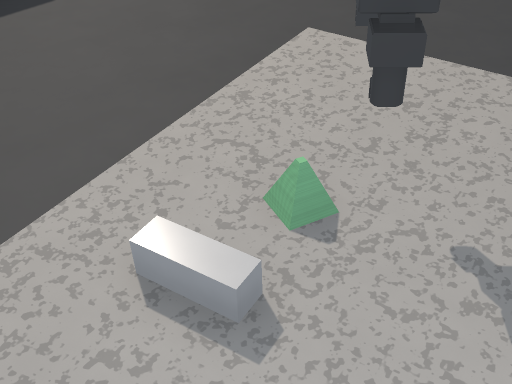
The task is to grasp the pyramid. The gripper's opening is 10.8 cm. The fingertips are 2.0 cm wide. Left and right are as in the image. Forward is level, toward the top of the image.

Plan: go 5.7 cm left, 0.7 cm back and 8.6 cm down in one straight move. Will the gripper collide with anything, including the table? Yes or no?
No
